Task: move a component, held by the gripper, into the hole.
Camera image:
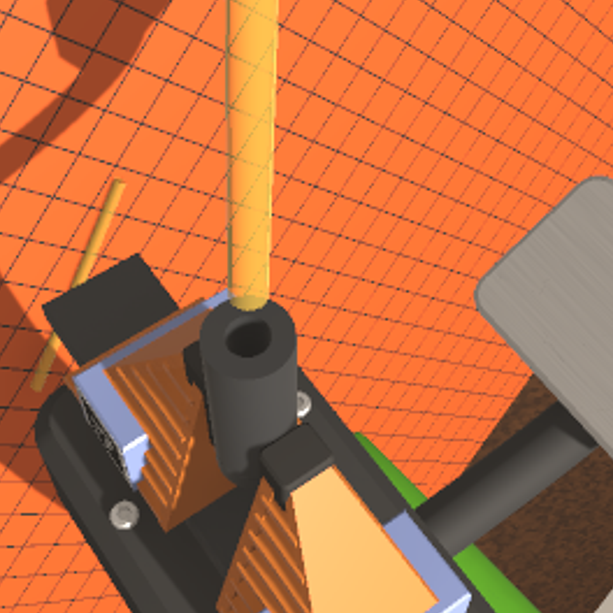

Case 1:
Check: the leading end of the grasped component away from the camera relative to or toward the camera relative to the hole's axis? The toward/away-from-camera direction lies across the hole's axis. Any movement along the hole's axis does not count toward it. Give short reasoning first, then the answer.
Tip at [248, 294], hole at [248, 336]
Gap along the axis ≈ 5.7 mm
Pushed straight in, it lands at [249, 317]
Its miss has a component of 19.1 px away from the camera
Scale that way ≈ 6.61 px/mm
Offset = 19.1 / 6.61 = 2.9 mm
=> away
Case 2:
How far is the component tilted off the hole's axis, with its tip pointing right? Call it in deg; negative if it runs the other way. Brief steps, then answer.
Tip at [248, 294]
30 mm back along its center line: [250, 129]
If it were straight, that would be at [236, 145]
The difference has a component of 14.5 px right
At about 9.32 px/mm, that's 14.5 / 9.32 = 1.6 mm
Its tail end leans asin(1.6 / 30) = 3° that way, so its tip points left
=> -3
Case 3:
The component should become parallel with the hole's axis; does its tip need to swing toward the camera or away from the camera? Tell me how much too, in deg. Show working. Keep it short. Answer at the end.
Tip at [248, 294]
30 mm back along its center line: [250, 129]
If it were straight, that would be at [236, 145]
The difference has a component of 16.3 px away from the camera
At about 7.2 px/mm, that's 16.3 / 7.2 = 2.3 mm
Its tail end leans asin(2.3 / 30) = 4° that way, so its tip points toward the camera
=> 4 degrees away
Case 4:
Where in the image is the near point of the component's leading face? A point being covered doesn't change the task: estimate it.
[249, 310]
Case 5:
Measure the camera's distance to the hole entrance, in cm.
15.7 cm
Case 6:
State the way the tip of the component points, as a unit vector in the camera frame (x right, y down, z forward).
[-0.07, 0.63, 0.77]
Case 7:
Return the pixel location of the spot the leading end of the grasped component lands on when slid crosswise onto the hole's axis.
[246, 313]
